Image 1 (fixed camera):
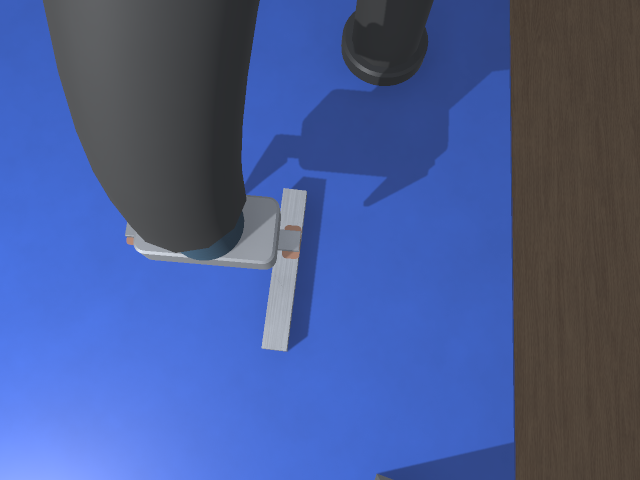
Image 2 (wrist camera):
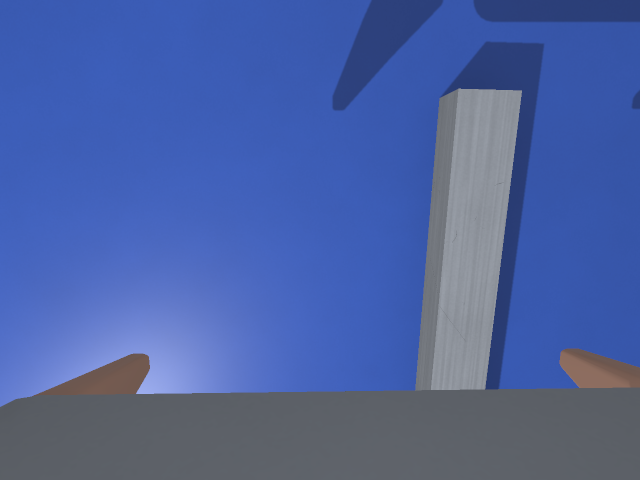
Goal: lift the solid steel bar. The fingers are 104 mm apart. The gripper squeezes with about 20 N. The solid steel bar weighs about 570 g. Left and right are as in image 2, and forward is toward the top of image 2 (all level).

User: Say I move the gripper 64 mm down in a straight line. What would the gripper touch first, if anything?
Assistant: The solid steel bar
